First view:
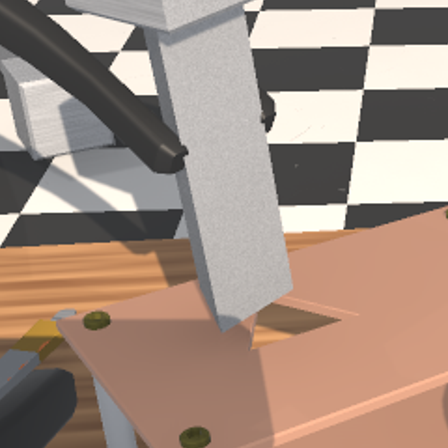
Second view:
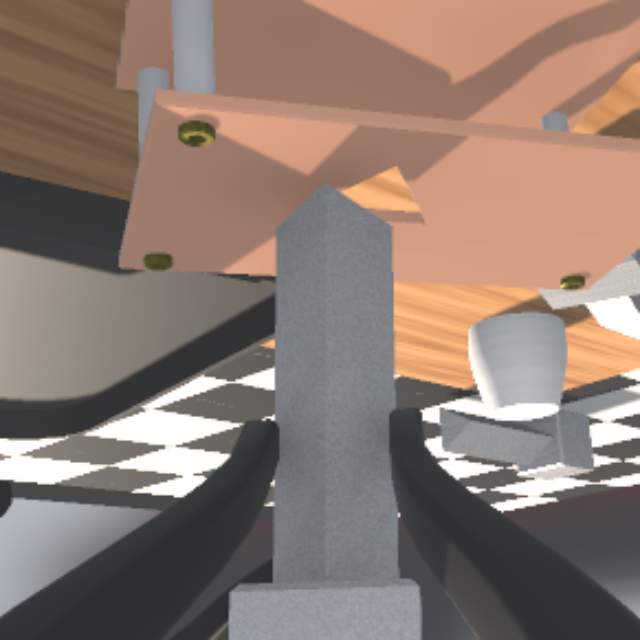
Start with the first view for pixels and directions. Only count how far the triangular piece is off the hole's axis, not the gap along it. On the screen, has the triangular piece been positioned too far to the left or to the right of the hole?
It has been positioned too far to the left.
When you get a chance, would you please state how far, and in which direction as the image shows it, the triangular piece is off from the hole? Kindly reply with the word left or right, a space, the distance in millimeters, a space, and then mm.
left 8 mm
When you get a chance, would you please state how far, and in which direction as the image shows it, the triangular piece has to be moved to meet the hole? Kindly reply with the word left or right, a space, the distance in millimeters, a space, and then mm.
right 8 mm
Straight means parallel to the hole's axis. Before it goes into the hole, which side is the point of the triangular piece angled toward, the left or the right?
It's angled toward the right.
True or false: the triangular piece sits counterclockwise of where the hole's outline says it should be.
True.
